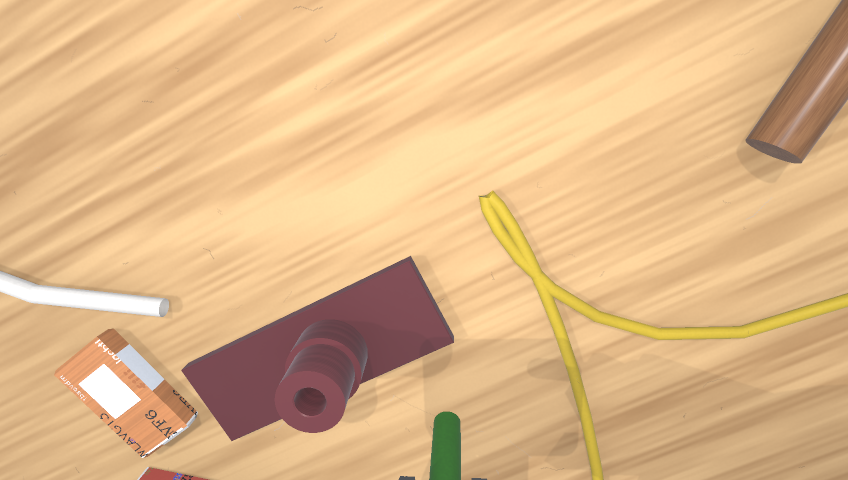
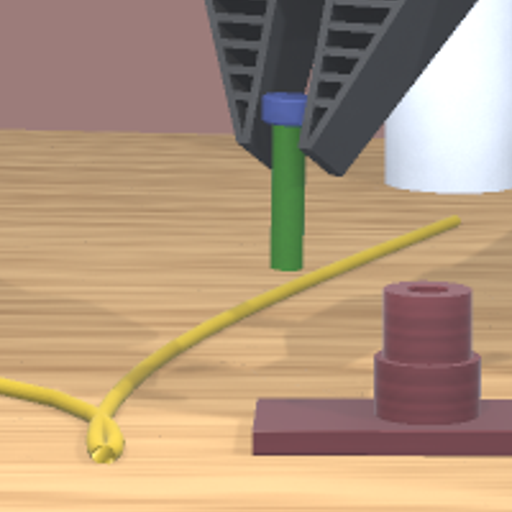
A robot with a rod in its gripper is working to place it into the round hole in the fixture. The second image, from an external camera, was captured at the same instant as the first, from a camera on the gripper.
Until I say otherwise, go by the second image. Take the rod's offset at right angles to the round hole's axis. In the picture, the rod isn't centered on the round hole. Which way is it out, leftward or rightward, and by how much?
Leftward, 31.2 mm
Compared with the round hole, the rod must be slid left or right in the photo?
Right
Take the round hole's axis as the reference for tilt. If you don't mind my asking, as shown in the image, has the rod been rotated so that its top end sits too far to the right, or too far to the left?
Its top end sits 2° too far to the right.
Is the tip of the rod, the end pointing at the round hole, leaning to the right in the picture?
No
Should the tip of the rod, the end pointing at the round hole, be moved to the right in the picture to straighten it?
Yes
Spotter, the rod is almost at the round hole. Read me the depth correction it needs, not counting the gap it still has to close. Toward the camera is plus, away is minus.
+22.1 mm
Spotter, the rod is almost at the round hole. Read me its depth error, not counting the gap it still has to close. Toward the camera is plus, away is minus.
-22.1 mm
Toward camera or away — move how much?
22.1 mm toward the camera.
